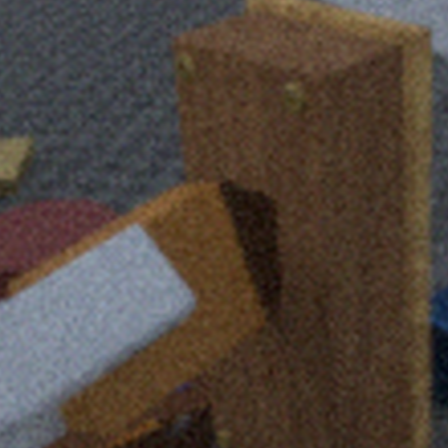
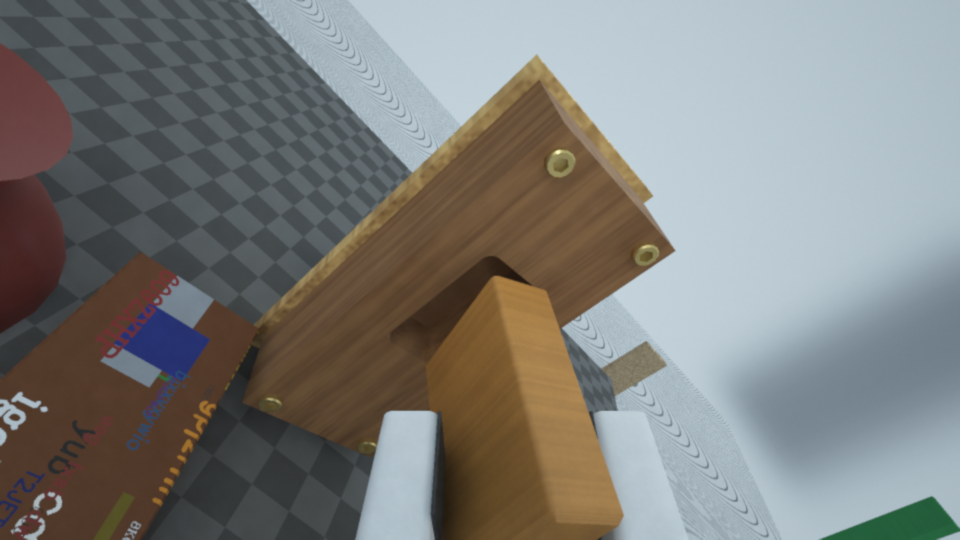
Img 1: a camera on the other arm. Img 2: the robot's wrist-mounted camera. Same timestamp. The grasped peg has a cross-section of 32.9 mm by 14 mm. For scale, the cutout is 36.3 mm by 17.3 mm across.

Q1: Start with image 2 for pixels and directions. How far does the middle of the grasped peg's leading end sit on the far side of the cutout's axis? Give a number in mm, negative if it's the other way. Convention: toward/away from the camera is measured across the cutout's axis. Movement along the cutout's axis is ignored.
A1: -3.3
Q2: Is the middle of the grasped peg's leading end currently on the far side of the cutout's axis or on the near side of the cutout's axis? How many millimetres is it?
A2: Near side, 3.3 mm
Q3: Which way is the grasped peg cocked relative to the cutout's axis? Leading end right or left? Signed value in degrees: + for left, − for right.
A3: +3
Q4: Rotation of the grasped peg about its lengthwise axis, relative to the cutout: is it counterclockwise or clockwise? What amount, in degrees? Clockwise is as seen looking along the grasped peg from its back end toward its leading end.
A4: Counterclockwise, 18°
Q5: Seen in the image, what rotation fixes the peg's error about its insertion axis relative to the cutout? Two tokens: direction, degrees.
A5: clockwise 18
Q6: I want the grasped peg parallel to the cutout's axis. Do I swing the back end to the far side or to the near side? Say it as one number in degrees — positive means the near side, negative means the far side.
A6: +6
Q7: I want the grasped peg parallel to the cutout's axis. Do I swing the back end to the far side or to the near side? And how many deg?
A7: Near side, 6°
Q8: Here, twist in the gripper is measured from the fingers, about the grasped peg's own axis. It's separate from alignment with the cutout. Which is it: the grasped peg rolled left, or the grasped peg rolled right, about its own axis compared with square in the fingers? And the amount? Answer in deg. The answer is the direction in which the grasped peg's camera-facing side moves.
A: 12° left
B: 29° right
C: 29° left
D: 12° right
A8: B
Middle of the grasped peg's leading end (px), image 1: [223, 253]
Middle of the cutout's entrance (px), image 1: [252, 262]
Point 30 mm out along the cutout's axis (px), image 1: [146, 317]
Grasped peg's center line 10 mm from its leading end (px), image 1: [191, 274]
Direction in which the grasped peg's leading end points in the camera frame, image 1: [0.56, -0.49, 0.66]
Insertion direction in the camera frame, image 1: [0.65, -0.44, 0.62]
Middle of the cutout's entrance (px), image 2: [460, 314]
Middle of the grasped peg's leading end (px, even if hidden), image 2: [482, 327]
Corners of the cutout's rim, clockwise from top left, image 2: [383, 337], [491, 251], [539, 291], [434, 367]
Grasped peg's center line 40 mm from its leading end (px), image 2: [519, 508]
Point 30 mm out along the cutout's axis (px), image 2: [470, 420]
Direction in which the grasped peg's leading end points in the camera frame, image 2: [-0.15, -0.69, 0.71]
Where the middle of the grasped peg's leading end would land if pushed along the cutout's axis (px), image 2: [478, 302]
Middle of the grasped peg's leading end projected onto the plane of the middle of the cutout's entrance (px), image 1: [251, 239]
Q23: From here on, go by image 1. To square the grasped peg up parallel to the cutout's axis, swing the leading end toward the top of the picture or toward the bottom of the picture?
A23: Down
